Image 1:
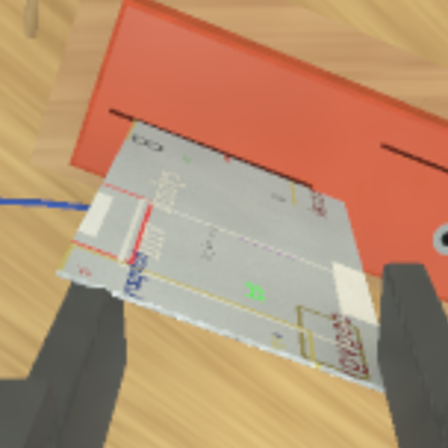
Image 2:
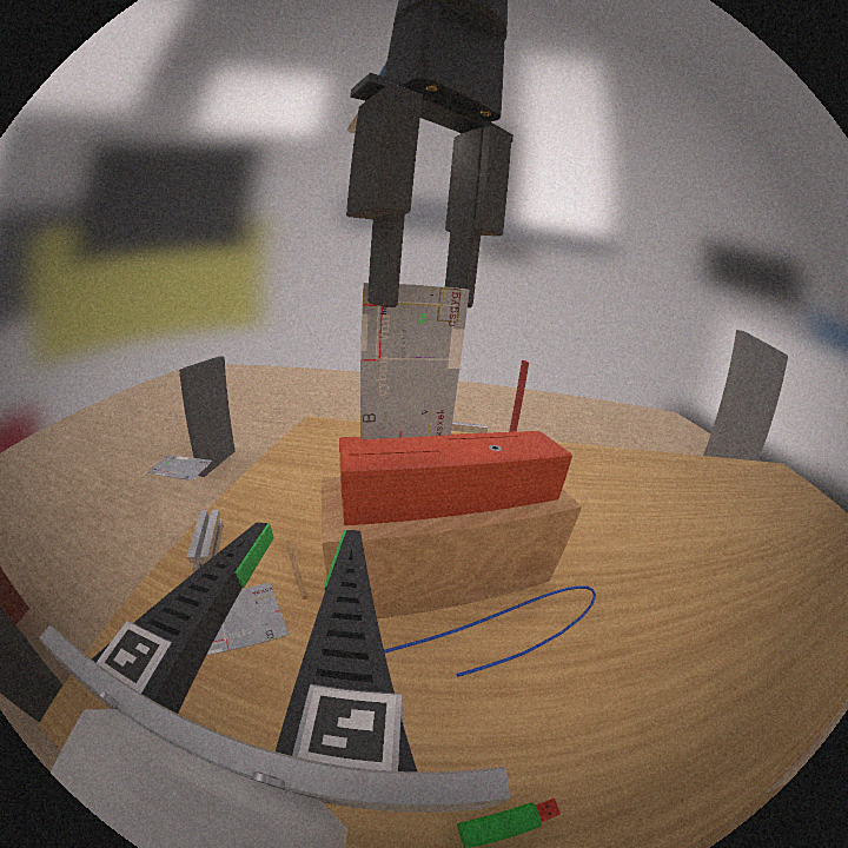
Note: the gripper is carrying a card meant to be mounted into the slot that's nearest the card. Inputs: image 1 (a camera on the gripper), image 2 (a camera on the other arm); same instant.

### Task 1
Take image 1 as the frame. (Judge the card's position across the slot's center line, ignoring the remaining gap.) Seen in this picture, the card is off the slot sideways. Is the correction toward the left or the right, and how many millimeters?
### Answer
Toward the left, 6.4 mm
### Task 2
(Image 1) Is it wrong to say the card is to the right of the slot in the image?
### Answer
No
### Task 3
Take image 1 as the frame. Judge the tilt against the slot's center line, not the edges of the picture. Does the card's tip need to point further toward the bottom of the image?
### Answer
Yes
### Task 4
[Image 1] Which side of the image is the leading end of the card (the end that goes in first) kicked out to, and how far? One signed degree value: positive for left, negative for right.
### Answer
-4°
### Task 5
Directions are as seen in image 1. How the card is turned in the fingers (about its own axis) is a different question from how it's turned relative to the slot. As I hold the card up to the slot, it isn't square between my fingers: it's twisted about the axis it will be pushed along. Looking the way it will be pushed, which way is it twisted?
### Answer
Clockwise
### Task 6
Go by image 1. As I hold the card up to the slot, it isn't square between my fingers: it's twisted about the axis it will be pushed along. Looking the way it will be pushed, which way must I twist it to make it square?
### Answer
Counterclockwise
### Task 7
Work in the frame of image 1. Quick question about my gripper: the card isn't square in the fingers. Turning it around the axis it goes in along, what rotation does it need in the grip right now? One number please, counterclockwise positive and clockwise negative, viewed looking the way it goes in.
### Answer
22°
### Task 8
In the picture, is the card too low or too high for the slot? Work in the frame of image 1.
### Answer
It's too low in the picture.
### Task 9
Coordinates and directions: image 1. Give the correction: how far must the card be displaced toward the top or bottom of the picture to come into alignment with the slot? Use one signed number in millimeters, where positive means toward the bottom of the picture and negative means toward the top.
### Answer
-1.4 mm
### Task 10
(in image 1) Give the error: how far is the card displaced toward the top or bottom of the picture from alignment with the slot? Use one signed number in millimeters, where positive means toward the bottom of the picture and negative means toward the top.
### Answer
+1.4 mm
